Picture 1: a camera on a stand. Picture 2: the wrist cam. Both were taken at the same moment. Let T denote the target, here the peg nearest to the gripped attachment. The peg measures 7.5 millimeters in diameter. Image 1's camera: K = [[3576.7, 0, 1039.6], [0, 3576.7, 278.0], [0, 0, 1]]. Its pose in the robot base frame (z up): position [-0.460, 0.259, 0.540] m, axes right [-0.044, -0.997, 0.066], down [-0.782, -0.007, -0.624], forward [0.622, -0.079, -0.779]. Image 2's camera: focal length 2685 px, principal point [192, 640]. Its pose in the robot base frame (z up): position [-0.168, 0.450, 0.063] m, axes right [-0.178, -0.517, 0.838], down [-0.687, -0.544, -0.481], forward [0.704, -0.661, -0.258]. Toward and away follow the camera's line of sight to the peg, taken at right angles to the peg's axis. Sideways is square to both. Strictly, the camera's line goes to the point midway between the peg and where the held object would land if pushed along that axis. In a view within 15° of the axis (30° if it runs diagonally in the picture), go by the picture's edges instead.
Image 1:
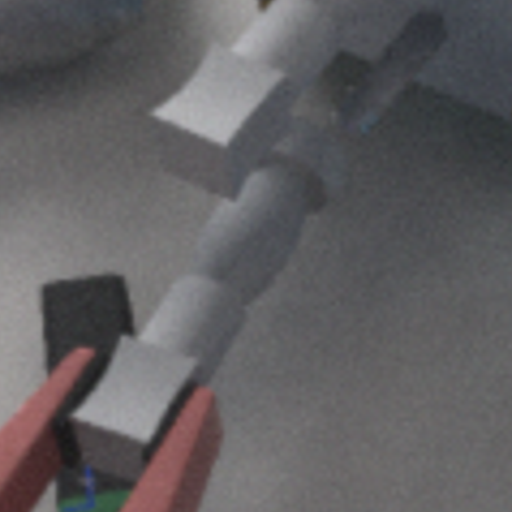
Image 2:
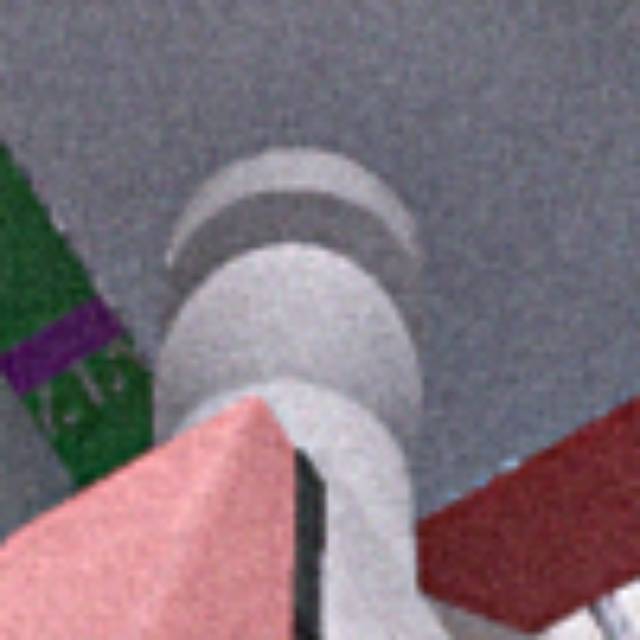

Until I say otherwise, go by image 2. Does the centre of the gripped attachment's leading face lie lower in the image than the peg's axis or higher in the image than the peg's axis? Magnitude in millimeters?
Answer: Higher, 3.1 mm
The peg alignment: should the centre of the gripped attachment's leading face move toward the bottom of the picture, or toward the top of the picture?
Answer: Down
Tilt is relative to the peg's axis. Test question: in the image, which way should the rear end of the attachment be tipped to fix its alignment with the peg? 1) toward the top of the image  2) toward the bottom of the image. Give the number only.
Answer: 1
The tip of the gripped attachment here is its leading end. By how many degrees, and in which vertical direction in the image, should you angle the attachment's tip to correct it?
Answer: 6° down
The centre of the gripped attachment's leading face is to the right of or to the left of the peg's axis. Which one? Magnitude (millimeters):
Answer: Left, 2.2 mm
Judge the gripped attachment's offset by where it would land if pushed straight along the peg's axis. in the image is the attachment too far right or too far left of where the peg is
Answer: too far left
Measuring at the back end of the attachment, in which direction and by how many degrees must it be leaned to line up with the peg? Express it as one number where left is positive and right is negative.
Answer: +2°
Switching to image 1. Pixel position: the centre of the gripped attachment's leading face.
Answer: [307, 146]
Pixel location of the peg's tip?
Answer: [341, 134]
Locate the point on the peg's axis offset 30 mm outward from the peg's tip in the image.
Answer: [250, 244]
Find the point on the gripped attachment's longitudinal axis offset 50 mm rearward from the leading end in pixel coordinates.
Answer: [179, 351]
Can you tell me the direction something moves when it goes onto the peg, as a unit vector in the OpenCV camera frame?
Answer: [0.43, -0.69, 0.59]
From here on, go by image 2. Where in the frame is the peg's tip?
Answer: [331, 300]
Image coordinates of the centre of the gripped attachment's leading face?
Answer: [295, 271]
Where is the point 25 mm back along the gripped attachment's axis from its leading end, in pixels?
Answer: [286, 412]
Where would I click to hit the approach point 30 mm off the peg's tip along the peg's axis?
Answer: [311, 418]
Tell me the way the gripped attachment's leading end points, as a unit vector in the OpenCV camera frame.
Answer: [0.06, -0.45, 0.89]
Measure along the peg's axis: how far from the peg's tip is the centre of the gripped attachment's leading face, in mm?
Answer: 5.3 mm
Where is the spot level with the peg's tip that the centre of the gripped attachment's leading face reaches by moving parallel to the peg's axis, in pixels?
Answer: [299, 254]
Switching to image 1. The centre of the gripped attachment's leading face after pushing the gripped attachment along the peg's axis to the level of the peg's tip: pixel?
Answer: [323, 127]
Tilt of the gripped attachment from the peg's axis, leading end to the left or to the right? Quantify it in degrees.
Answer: Left, 7 deg
